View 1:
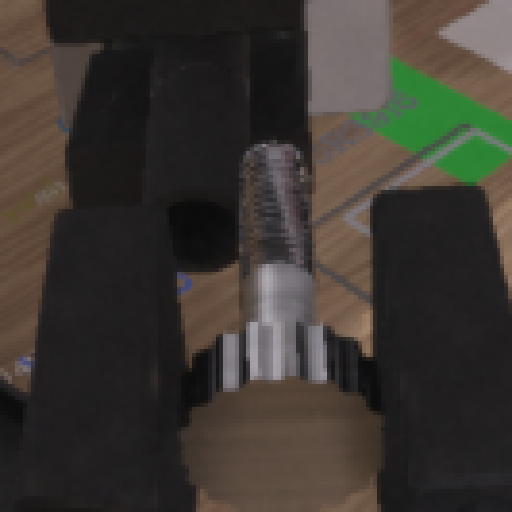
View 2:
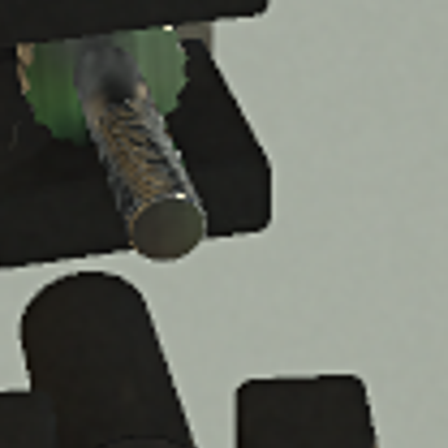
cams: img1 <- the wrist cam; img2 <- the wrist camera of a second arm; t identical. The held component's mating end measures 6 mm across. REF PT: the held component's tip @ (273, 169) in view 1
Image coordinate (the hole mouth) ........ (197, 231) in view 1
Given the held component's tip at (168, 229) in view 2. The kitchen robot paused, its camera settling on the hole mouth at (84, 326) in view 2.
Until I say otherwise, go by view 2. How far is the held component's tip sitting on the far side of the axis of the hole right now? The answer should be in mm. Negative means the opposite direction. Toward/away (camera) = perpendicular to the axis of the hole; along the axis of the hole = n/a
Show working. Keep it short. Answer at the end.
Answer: View 2: tip at (168, 229), hole at (84, 326)
View 1: tip at (273, 169), hole at (197, 231)
Let g be the gap along the axis, d the offset away from view 2's camera, and s the offset to the right in view 2
s ≈ 8.1 mm
In view 2 it looks 5.1 mm out along the axis: 0.6 g - 0.8 d + 0.05 s = 5.1
In view 1 it looks 6.3 mm across the axis (right is positive): -0.99 d + 0.11 s = 6.3
Solving: g = 0.5 mm, d = -5.5 mm
Answer: -5.5

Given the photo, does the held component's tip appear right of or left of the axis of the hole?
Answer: right
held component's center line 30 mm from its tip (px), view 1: (283, 441)
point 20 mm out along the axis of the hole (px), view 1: (193, 400)
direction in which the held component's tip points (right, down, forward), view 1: [0.01, -0.60, 0.80]
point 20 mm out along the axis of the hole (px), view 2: (45, 191)
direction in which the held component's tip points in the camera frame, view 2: [0.18, 0.58, -0.80]
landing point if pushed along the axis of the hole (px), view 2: (169, 233)
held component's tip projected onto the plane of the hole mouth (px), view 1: (273, 165)
